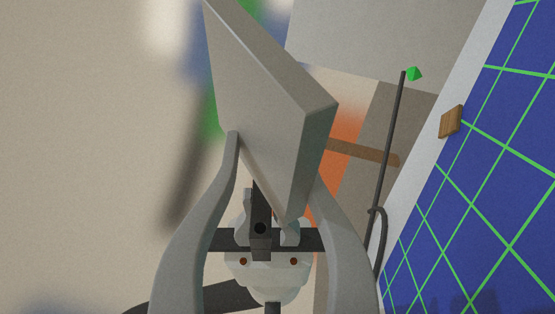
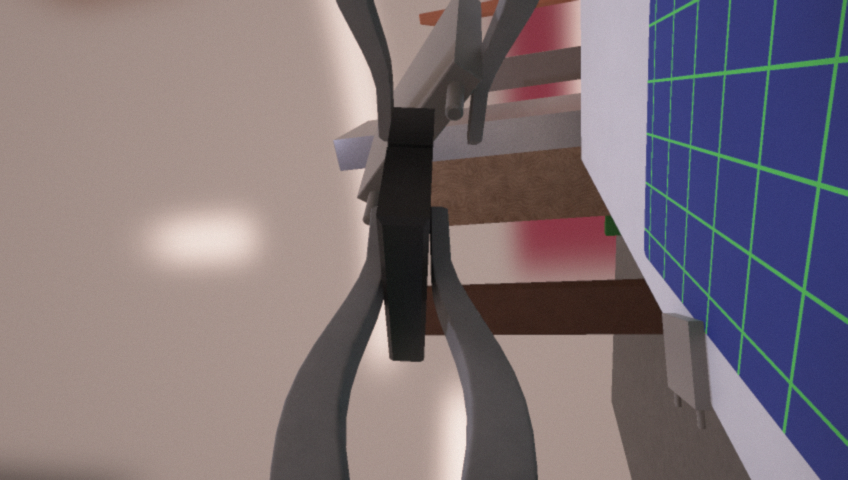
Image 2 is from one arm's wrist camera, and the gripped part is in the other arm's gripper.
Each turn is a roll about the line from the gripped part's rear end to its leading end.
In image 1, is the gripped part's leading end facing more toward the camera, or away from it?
away

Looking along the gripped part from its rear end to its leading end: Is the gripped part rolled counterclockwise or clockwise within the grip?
counterclockwise

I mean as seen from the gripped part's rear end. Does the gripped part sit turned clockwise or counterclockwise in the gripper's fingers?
counterclockwise

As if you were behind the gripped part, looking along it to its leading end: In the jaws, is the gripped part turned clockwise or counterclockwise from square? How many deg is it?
counterclockwise, 31.0°

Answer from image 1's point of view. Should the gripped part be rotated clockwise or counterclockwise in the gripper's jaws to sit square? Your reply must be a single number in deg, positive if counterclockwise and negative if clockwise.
-31.0
